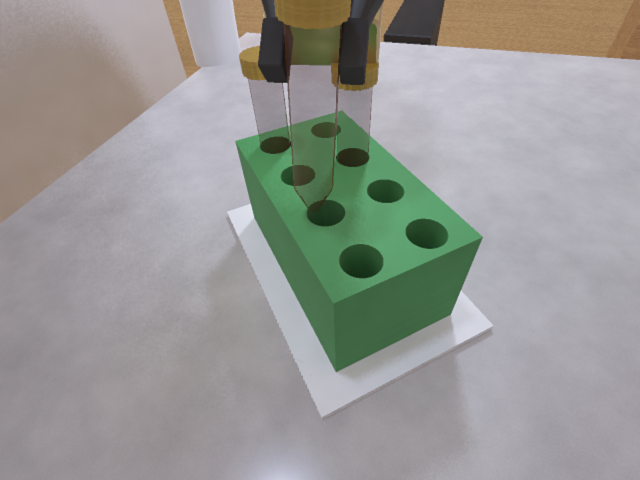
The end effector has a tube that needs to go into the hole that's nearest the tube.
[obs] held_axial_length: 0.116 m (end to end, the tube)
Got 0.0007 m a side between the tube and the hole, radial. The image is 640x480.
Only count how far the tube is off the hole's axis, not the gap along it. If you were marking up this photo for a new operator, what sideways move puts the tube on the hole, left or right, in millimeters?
Right, 7.2 mm
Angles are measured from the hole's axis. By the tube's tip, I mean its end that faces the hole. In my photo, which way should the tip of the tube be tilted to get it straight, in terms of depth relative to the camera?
Toward the camera
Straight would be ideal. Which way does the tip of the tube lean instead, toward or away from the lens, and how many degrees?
Away from the lens, 5°
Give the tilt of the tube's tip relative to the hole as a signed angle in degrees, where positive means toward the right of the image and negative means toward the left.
-3°
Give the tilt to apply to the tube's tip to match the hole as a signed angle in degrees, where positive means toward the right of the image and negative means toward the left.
+3°
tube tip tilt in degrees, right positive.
-3
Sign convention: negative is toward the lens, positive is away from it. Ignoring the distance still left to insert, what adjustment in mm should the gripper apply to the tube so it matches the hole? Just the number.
-1.5
